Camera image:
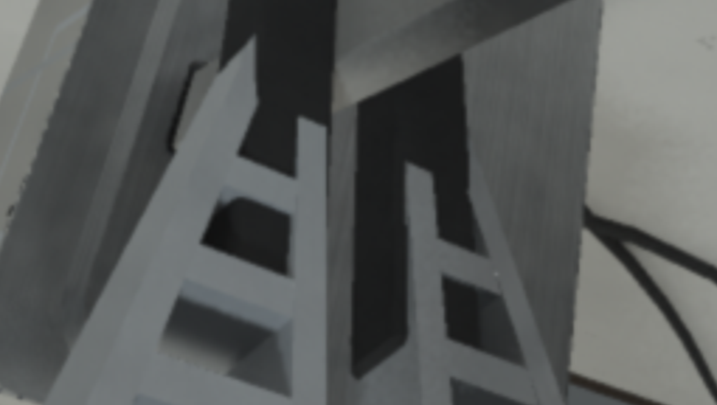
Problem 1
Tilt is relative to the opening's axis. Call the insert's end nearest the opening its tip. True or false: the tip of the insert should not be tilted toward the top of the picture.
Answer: False
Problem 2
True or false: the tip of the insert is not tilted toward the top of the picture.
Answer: True
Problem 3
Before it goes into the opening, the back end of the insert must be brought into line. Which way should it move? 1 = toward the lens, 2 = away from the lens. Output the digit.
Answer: 1
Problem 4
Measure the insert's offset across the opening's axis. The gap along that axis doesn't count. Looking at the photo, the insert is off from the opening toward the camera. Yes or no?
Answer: Yes
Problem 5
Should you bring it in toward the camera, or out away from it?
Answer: Out away from it
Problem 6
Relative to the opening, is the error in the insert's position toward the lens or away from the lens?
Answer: Toward the lens
